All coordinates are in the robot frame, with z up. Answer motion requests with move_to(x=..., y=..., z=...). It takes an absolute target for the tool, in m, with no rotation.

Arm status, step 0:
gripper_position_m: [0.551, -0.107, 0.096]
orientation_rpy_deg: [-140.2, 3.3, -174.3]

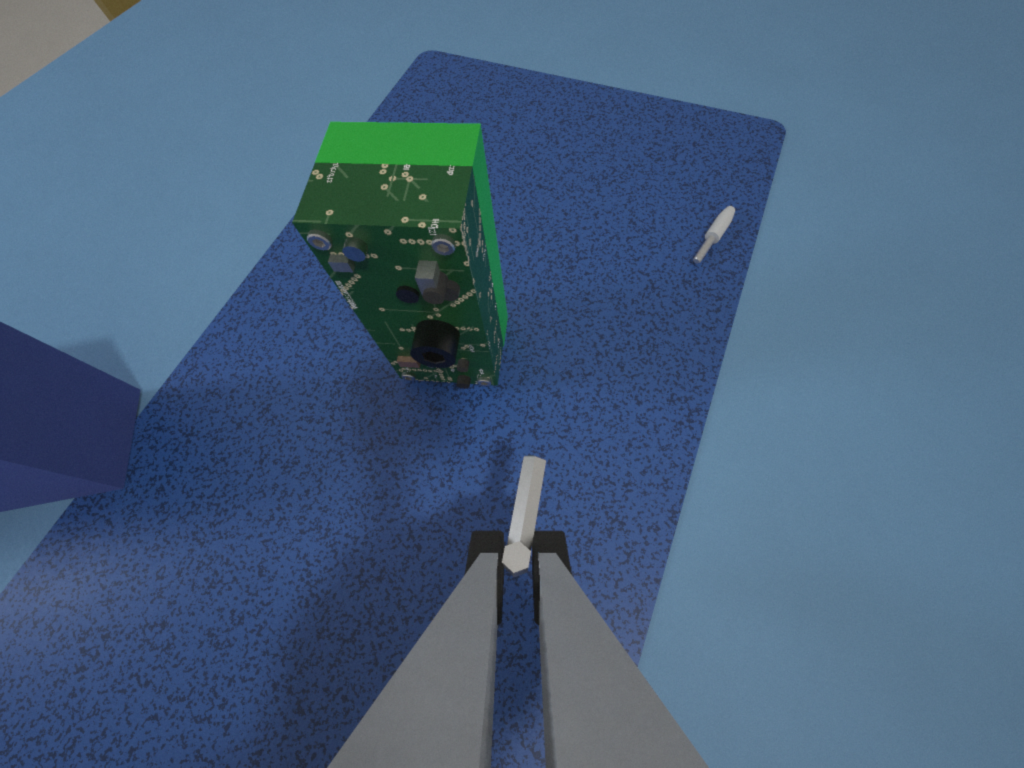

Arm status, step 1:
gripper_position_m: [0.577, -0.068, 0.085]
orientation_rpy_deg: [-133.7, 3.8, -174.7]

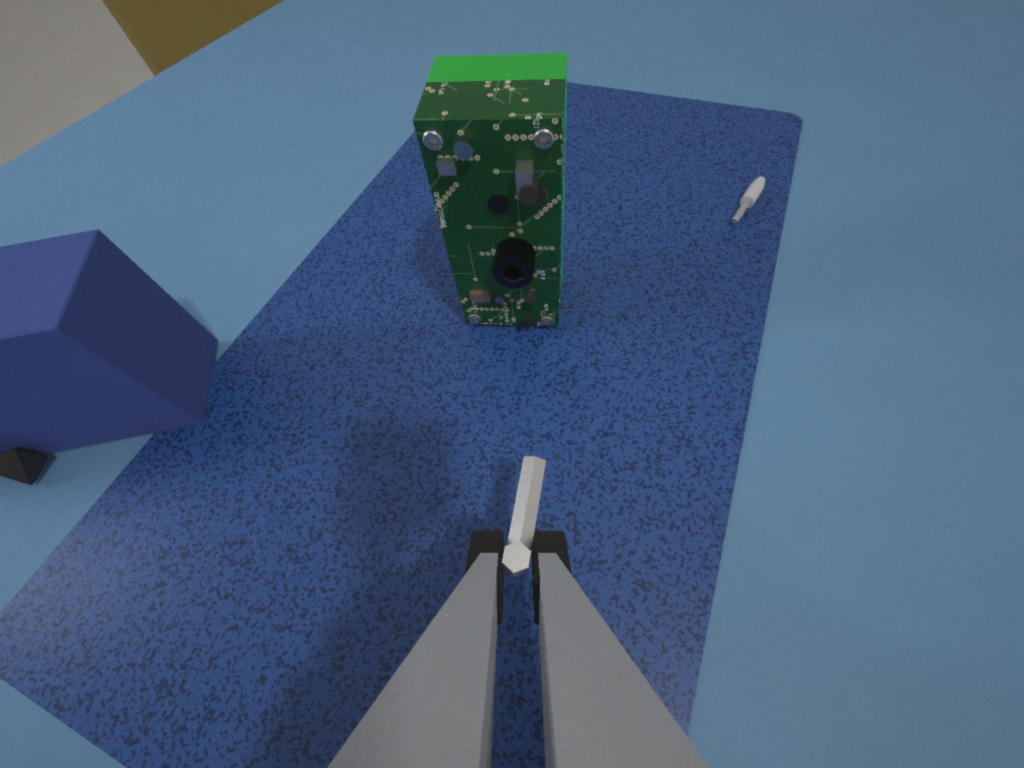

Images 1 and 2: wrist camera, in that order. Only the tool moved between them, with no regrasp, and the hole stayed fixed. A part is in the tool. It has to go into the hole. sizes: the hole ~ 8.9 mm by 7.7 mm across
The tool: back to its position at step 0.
move_to(x=0.551, y=-0.107, z=0.096)
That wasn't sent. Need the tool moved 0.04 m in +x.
move_to(x=0.617, y=-0.068, z=0.085)
